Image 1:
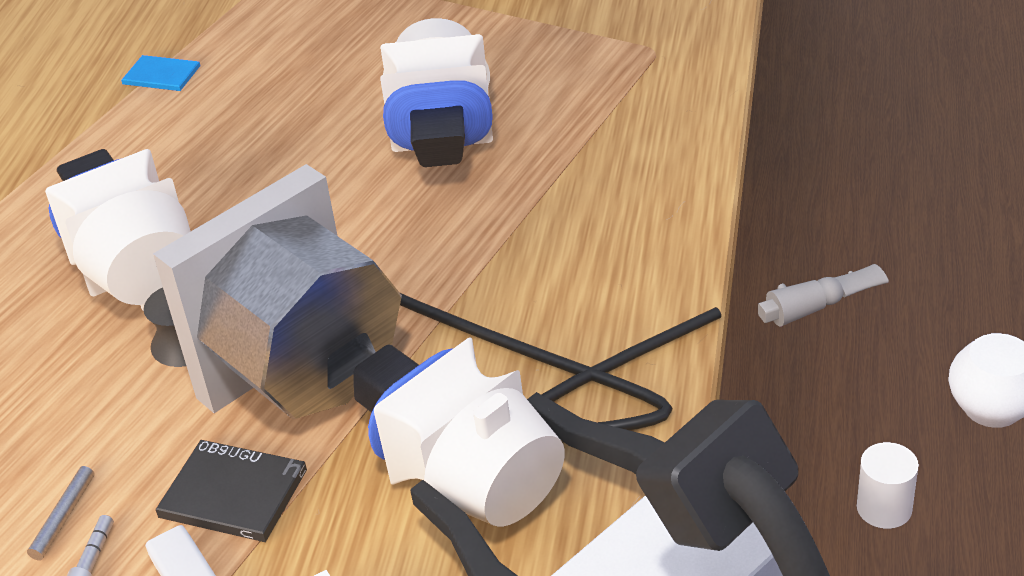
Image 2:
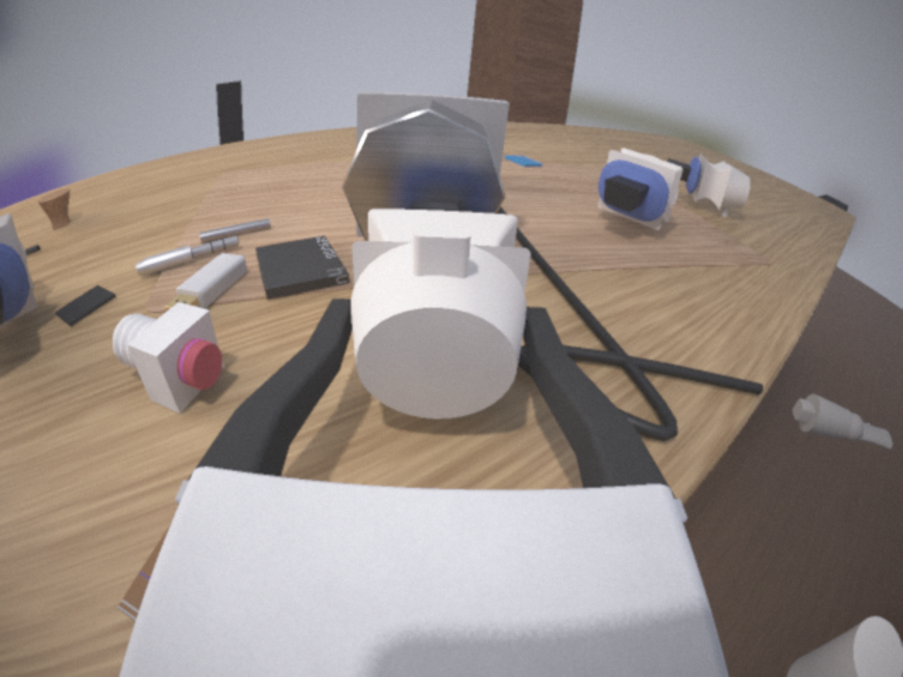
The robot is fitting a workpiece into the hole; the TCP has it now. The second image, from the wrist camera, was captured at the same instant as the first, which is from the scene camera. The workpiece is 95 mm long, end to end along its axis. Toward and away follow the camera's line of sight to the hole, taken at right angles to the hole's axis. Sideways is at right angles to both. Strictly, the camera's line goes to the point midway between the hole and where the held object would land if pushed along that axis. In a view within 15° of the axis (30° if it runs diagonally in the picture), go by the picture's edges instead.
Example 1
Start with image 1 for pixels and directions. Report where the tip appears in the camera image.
(374, 369)
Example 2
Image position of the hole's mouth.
(350, 359)
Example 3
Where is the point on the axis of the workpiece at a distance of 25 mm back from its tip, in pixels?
(411, 397)
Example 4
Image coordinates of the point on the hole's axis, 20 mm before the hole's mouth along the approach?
(379, 380)
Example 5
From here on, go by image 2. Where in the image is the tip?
(442, 234)
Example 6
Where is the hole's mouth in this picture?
(433, 220)
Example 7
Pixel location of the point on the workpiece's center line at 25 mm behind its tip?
(440, 257)
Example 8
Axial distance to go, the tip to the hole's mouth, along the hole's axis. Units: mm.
11 mm
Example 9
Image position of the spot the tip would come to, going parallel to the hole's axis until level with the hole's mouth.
(442, 225)
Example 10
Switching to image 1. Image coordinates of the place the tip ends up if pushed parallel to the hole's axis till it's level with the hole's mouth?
(358, 357)
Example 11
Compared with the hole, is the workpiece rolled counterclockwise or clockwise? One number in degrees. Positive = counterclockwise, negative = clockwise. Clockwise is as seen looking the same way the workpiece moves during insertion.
2
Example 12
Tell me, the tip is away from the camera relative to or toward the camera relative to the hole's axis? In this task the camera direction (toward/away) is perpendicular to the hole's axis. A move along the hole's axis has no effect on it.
Away
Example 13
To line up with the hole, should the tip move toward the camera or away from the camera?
Toward
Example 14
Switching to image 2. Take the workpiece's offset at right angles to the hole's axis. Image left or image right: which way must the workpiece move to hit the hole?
Image left
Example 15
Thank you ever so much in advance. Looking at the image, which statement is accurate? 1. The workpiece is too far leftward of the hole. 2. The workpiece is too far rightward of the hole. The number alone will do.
2
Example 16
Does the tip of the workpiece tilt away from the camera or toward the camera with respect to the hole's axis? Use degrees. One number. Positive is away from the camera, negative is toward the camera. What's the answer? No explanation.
0
